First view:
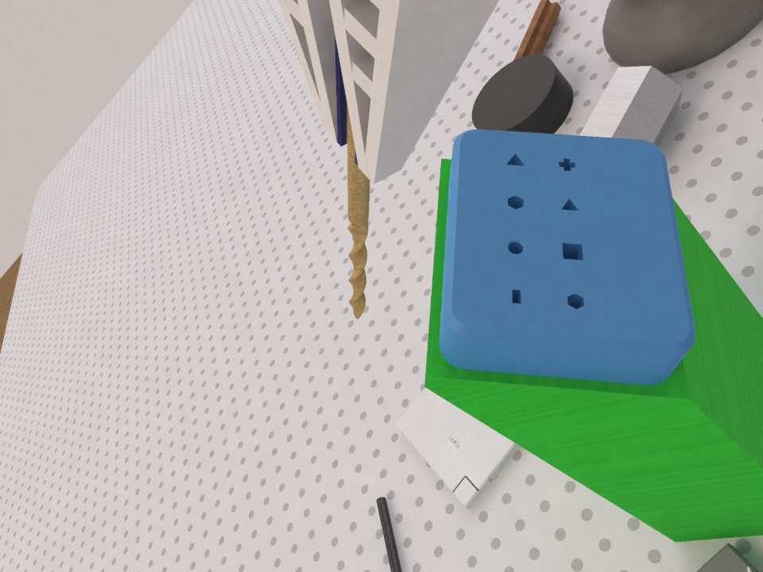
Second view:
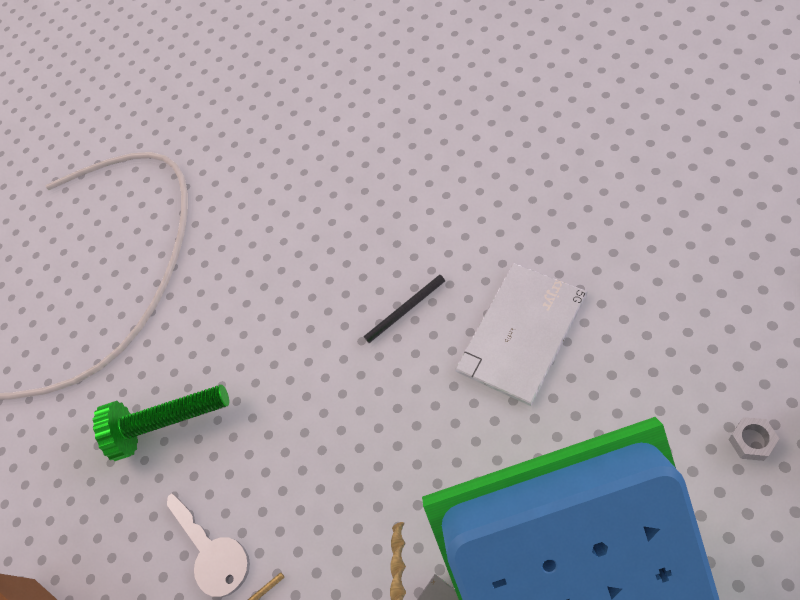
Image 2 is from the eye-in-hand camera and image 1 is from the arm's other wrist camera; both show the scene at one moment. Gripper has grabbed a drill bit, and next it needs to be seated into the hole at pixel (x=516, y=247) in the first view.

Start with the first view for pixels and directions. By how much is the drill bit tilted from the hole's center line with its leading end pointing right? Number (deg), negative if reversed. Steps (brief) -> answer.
Leading end at (356, 311)
30 mm back along its center line: (358, 214)
If it were straight, that would be at (348, 204)
The difference has a component of 11.3 px right
At about 6.85 px/mm, that's 11.3 / 6.85 = 1.6 mm
Its back end leans asin(1.6 / 30) = 3° that way, so its leading end points left
So: -3

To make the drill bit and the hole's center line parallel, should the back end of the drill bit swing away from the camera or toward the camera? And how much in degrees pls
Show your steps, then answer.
If it were straight, the drill bit would be seen about 31° from end-on
It's seen about 28° from end-on
Its back end leans 31 - 28 = 3° toward the camera, so its leading end points away from the camera
So: away, 3°

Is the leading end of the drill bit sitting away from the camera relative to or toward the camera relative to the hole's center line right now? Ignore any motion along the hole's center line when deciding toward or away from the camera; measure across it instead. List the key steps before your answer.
The first view: leading end at (356, 311), hole at (516, 247)
The second view: leading end at (398, 525), hole at (549, 566)
Let g be the gap along the axis, d the offset away from the first view's camera, and s the offset to the right in the first view
s ≈ -29.8 mm
In the first view it looks -17.9 mm out along the axis: 0.61 g + 0.78 d + 0.12 s = -17.9
In the second view it looks -26.7 mm across the axis (right is positive): 1.0 d - 0.1 s = -26.7
Solving: g = 14.5 mm, d = -29.7 mm
So: toward
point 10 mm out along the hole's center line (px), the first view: (523, 218)
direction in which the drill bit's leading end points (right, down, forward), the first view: [-0.04, 0.50, 0.86]
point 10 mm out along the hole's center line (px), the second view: (559, 591)
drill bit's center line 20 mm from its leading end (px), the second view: (398, 586)
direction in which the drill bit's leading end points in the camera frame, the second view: [0.00, -0.27, 0.96]
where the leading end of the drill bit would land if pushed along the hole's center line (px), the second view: (396, 493)
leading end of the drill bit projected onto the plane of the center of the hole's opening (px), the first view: (359, 349)

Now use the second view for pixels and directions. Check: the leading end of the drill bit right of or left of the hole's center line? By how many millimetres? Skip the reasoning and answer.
left, 31.0 mm
